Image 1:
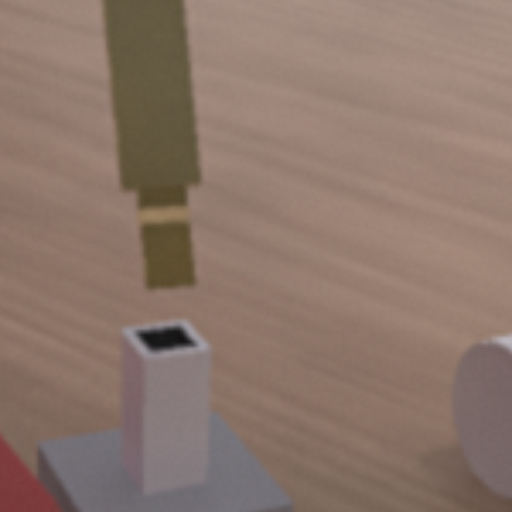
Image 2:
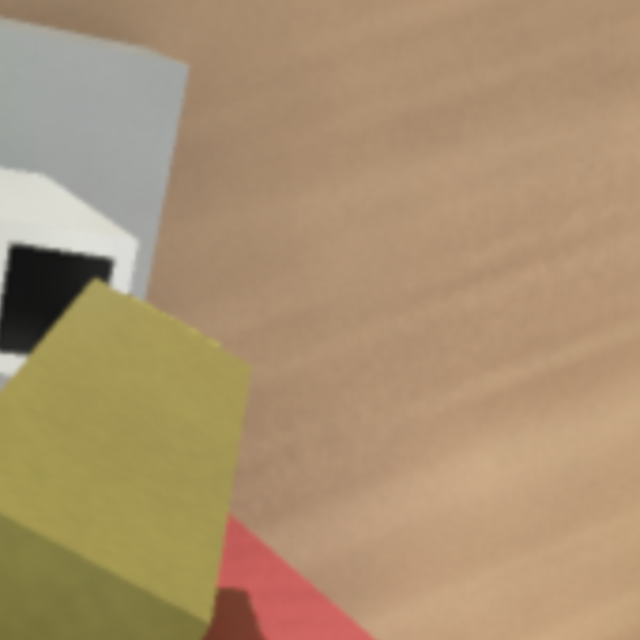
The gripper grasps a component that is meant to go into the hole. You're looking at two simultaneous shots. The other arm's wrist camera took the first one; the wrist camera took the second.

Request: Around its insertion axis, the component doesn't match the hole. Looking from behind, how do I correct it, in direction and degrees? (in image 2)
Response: Counter-clockwise by 17°

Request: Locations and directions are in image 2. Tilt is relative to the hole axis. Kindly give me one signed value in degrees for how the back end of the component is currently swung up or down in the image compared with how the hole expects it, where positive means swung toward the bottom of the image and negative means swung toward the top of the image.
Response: -7°

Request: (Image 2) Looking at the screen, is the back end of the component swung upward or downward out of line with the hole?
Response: upward

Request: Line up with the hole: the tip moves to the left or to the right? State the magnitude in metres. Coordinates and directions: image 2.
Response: left, 0.004 m

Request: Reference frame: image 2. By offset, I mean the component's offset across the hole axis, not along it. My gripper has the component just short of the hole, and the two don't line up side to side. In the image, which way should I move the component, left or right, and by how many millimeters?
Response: Left, 4 mm

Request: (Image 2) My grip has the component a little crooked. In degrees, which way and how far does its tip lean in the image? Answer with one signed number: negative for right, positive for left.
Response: -23°

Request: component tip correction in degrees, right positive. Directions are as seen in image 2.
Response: -23

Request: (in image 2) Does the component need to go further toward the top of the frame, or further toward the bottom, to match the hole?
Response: Further toward the top
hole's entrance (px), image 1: (165, 338)
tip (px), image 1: (170, 287)
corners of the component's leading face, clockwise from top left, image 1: (145, 289), (192, 285), (196, 286), (147, 290)
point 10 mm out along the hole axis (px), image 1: (166, 280)
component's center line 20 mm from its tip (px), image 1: (157, 155)
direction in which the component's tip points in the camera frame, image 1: [0.08, 0.99, 0.12]
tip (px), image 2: (149, 363)
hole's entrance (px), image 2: (53, 304)
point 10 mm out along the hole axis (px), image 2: (94, 341)
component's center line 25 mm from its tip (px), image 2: (115, 437)
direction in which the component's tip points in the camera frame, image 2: [0.00, -0.36, 0.93]
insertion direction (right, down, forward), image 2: [-0.39, -0.44, 0.81]
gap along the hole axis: 0.011 m
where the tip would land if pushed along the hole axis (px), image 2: (103, 324)
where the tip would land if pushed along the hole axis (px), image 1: (169, 350)
